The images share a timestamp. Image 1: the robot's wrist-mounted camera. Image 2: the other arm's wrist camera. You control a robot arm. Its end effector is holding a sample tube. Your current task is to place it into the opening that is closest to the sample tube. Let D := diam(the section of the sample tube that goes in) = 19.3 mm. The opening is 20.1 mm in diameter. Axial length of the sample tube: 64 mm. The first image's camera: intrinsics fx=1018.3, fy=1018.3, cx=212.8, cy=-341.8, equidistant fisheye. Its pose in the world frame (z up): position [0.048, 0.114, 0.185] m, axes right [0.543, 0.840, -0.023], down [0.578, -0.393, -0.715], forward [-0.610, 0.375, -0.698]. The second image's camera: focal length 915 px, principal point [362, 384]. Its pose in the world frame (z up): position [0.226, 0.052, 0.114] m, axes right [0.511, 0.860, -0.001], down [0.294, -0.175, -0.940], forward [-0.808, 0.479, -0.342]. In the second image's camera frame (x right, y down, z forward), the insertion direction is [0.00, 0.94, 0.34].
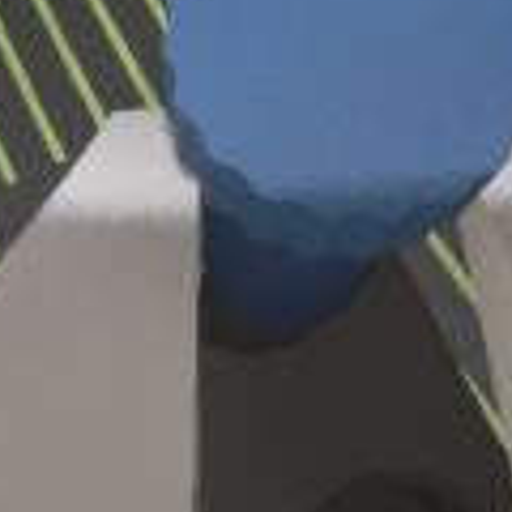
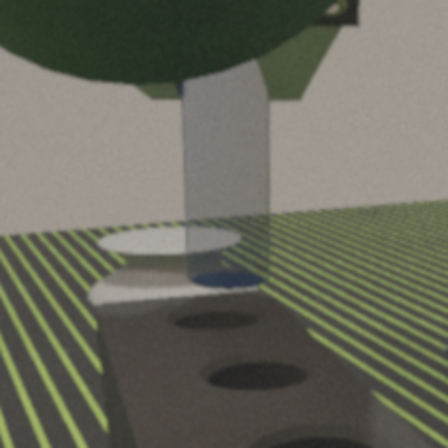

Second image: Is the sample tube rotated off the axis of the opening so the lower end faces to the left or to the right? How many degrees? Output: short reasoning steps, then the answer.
Lower end at [228, 280]
30 mm back along its center line: [226, 149]
If it were straight, that would be at [221, 149]
The difference has a component of 4.8 px to the right
At about 4.5 px/mm, that's 4.8 / 4.5 = 1.1 mm
Its top leans asin(1.1 / 30) = 2° that way, so its lower end points to the left
So: Left, 2°
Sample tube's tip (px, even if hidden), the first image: [283, 253]
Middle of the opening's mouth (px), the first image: [252, 265]
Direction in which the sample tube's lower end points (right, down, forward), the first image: [-0.01, 0.71, 0.70]
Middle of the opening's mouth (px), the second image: [216, 316]
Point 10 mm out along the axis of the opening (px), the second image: [214, 275]
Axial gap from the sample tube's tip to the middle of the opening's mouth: 8.8 mm
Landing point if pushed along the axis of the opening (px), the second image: [230, 316]
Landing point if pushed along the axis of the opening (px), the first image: [280, 267]
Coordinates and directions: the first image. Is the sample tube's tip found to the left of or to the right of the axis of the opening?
Right
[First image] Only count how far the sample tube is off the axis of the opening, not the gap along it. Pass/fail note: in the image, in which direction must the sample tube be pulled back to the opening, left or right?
Left
